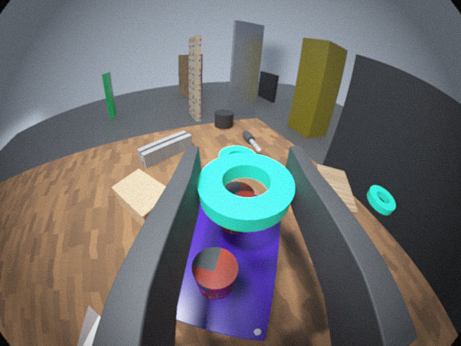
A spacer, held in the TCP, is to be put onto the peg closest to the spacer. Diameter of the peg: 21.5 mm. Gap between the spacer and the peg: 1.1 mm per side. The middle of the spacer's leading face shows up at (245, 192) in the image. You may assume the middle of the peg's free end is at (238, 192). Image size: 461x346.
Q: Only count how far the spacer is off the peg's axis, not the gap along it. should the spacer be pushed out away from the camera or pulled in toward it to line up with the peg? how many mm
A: pushed out away from the camera, 15.2 mm

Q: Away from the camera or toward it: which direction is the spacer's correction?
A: Away from the camera.

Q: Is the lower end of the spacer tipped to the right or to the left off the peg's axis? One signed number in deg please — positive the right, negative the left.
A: +4

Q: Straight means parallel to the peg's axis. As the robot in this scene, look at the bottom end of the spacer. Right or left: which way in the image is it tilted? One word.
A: right
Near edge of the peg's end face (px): (235, 205)
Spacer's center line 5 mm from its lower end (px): (246, 185)
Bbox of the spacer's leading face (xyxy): [199, 165, 289, 231]
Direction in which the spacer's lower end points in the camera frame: [0.00, 0.78, 0.63]
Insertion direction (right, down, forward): [-0.06, 0.77, 0.63]
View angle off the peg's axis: 45°
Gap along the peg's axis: 15.9 mm
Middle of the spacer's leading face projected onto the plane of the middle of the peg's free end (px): (242, 212)
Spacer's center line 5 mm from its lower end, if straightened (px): (246, 185)
